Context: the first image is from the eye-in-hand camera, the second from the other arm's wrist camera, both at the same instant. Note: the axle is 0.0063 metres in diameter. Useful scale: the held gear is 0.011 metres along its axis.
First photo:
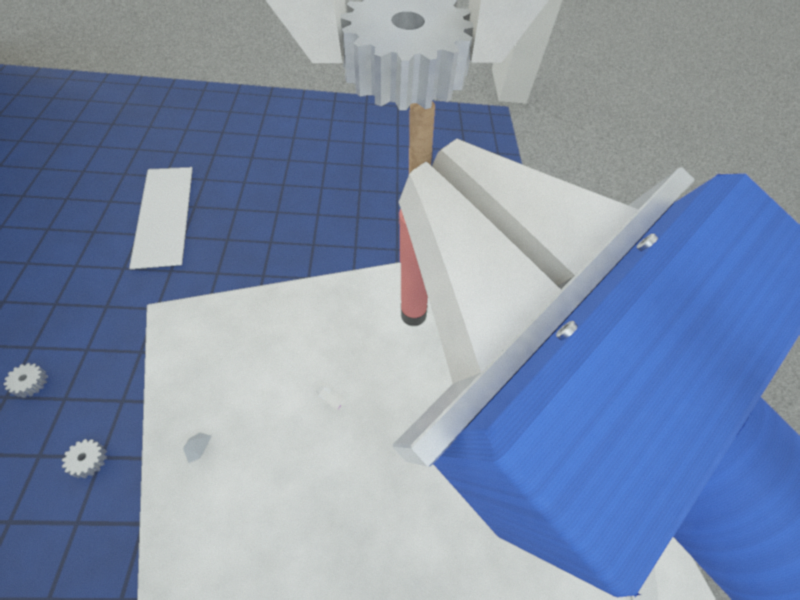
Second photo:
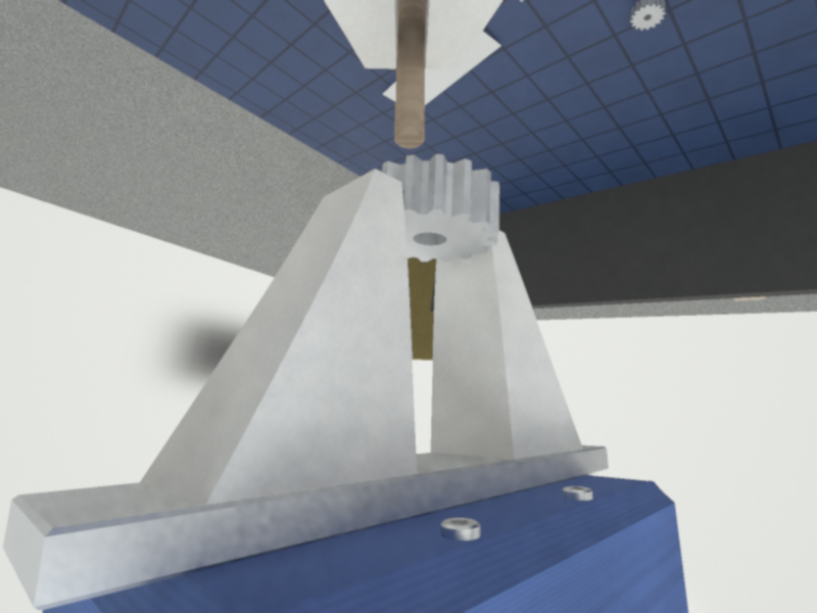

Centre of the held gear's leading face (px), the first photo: (405, 70)
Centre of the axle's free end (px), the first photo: (422, 104)
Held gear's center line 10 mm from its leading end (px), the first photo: (407, 24)
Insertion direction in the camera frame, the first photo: [0.01, 0.49, 0.87]
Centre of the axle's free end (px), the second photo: (409, 141)
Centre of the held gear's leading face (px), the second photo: (432, 191)
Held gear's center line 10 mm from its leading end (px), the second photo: (429, 235)
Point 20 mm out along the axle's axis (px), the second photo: (407, 230)
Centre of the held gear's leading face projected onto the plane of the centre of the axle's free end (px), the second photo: (432, 144)
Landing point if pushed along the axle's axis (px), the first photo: (405, 111)

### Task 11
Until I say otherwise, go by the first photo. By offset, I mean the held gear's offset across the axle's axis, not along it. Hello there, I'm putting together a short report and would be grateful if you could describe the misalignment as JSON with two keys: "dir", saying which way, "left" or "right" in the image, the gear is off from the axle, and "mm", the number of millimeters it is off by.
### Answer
{"dir": "left", "mm": 4}

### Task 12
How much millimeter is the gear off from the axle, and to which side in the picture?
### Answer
4 mm to the left

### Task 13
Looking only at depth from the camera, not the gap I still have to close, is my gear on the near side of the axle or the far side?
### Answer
It's on the near side.

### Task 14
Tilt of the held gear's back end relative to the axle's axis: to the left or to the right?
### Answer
Right

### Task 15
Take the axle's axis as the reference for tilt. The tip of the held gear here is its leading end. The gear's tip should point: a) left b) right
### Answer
b

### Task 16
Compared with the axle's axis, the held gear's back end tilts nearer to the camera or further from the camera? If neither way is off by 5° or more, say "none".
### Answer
none

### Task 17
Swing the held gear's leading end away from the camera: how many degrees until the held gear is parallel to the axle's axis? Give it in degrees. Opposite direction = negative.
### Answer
0

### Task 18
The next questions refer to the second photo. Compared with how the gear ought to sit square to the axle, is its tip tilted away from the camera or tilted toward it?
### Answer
Away from the camera
